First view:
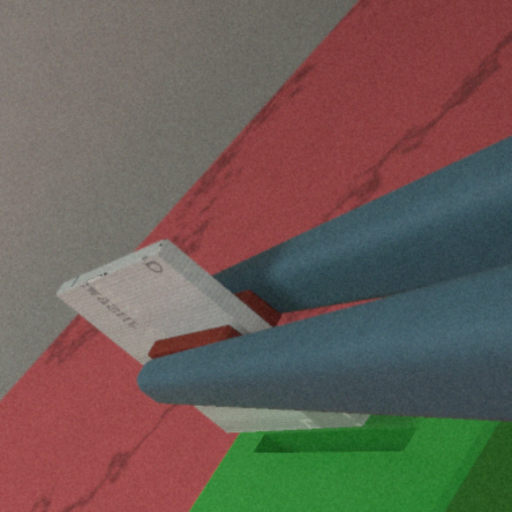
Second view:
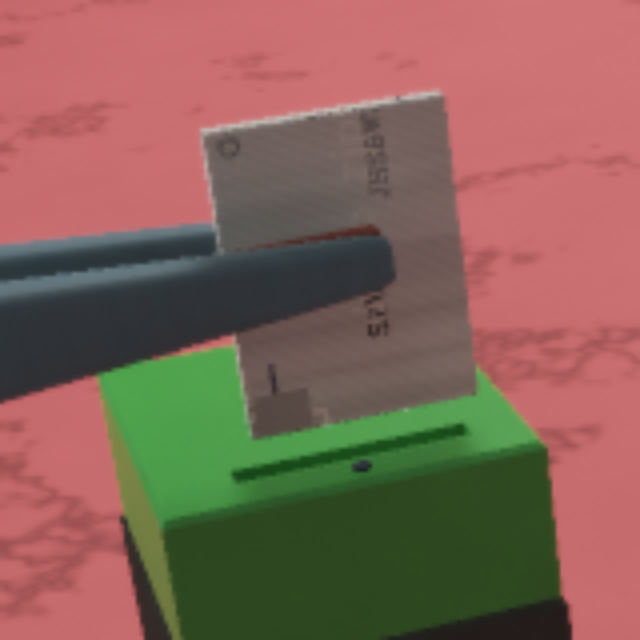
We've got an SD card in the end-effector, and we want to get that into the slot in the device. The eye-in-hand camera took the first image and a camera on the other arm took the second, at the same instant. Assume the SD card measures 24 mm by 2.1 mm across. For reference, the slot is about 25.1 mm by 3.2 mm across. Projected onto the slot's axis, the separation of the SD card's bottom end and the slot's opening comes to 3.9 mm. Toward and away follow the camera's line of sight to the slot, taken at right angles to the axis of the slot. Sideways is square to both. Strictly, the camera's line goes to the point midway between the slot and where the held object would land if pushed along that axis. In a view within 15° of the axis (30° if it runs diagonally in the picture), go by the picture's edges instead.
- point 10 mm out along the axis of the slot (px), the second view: x=339, y=363
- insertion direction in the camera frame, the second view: [0.07, 0.89, 0.45]
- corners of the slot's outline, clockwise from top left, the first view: x=264, y=434, x=418, y=427, x=403, y=451, x=252, y=453
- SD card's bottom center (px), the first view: x=293, y=424
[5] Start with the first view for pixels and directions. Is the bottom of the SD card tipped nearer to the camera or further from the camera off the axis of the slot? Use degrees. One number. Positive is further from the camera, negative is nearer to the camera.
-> 0
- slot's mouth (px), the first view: x=326, y=441
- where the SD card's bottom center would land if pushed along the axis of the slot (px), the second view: x=369, y=448
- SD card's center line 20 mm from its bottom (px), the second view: x=339, y=229
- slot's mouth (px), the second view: x=351, y=452
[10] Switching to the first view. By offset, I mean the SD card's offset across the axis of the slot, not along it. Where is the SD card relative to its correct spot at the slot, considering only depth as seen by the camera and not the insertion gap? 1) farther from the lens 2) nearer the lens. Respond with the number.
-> 1
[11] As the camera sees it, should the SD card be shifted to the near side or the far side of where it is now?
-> the near side
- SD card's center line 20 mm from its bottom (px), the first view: x=177, y=329
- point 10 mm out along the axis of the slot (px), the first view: x=269, y=394
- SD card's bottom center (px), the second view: x=365, y=414
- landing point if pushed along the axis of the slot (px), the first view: x=314, y=441
